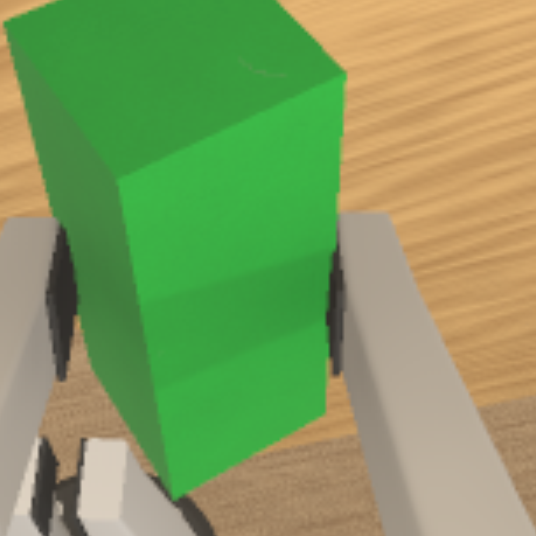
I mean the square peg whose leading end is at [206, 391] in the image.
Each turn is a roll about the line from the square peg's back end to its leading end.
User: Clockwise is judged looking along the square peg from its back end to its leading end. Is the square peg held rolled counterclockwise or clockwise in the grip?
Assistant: counterclockwise

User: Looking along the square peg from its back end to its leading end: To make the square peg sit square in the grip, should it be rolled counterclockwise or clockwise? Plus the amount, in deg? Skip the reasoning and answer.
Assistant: clockwise, 31°

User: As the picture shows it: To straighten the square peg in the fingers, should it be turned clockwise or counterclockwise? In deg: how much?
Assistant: clockwise, 31°

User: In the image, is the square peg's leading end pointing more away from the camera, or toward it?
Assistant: away

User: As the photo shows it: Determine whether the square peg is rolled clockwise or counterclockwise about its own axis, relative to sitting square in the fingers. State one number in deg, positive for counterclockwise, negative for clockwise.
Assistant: 31
